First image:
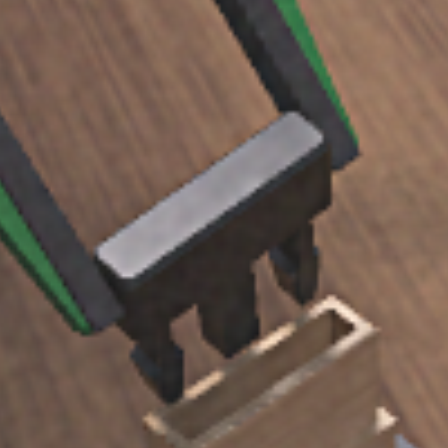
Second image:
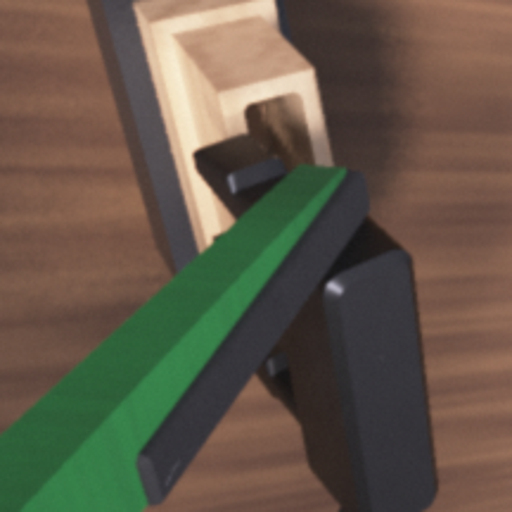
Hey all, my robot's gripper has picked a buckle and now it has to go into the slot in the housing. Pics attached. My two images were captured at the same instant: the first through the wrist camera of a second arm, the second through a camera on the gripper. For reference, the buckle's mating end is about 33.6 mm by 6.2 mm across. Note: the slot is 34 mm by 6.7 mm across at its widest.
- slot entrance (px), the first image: (261, 372)
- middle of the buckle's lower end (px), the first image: (231, 338)
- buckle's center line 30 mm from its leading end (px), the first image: (214, 215)
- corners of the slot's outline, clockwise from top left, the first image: (161, 418), (330, 306), (359, 328), (188, 443)
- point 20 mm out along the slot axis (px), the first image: (253, 278)
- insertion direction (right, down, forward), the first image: [0.07, 0.62, 0.78]
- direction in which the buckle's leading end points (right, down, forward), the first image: [0.07, 0.49, 0.87]
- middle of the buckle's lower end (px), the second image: (241, 246)
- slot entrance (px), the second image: (297, 219)
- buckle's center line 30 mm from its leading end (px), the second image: (368, 382)
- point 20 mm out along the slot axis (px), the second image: (356, 294)
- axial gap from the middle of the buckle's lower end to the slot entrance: 0.21 cm
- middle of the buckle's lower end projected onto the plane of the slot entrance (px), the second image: (236, 238)
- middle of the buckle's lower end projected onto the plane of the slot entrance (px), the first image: (232, 347)
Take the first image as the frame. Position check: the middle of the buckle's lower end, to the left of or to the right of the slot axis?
left
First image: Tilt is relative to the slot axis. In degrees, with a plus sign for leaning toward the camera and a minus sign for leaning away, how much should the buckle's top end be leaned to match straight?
-9°
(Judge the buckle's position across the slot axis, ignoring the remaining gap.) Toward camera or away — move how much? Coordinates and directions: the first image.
5.9 mm toward the camera.
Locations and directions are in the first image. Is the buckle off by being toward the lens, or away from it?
Away from the lens, 5.9 mm.
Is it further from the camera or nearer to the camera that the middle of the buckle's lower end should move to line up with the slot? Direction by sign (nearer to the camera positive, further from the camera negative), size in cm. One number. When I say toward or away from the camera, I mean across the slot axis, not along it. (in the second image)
-0.23
